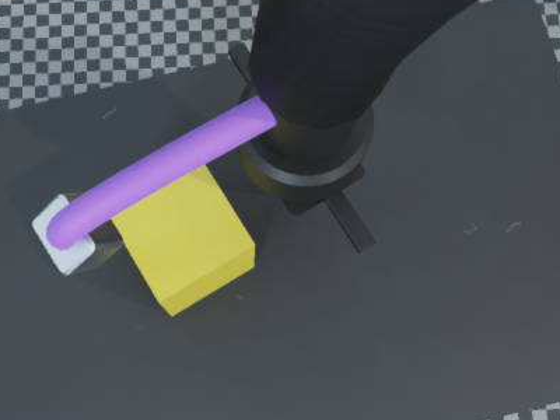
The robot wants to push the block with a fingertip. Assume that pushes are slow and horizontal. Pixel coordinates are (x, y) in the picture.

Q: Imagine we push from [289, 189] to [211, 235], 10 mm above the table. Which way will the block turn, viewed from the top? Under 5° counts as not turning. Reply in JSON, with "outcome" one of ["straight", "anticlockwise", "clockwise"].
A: {"outcome": "straight"}
